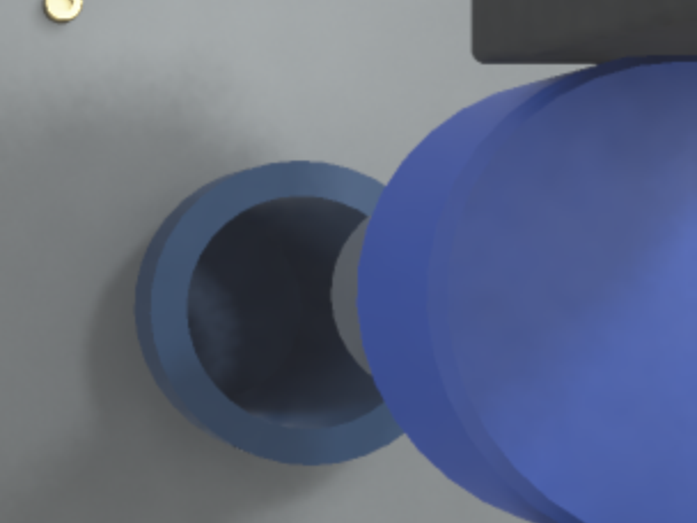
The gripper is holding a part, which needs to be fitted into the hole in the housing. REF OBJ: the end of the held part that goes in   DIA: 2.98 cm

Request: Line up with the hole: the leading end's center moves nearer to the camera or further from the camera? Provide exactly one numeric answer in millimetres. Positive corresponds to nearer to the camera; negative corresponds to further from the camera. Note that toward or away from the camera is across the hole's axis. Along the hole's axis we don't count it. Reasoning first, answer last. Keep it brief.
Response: Leading end at (436, 297), hole at (304, 311)
Gap along the axis ≈ 17.5 mm
Pushed straight in, it lands at (357, 294)
Its miss has a component of 52.8 px further from the camera
Scale that way ≈ 7.76 px/mm
Offset = 52.8 / 7.76 = 6.8 mm
=> 6.8

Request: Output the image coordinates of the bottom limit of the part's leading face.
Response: (435, 400)

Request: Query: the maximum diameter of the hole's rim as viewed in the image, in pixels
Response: 239 px

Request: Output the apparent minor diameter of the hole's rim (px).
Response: 229 px
